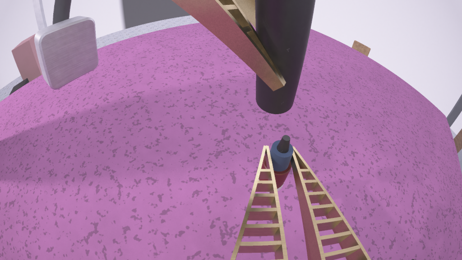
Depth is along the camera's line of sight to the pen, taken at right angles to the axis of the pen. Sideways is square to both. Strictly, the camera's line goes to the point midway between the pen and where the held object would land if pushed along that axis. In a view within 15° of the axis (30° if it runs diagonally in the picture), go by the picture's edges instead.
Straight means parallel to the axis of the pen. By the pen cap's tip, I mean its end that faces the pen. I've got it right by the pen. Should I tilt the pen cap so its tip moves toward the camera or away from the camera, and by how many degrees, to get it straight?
Tip toward the camera, 16.0°
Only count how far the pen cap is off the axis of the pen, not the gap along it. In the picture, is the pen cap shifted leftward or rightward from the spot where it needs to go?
It's shifted leftward.
